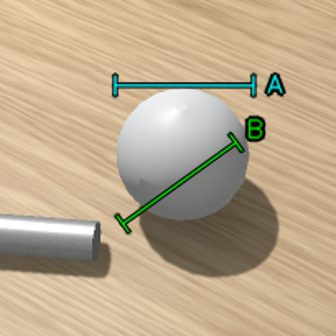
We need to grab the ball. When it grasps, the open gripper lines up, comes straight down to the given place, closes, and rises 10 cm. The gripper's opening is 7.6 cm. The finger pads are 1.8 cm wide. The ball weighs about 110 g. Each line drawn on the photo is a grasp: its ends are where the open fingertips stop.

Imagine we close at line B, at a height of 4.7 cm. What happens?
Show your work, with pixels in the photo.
Open fingertips: (122, 223) and (236, 142)
Way in: a finger hits the ball at (224, 114).
Answer: A finger hits the ball on the way in.
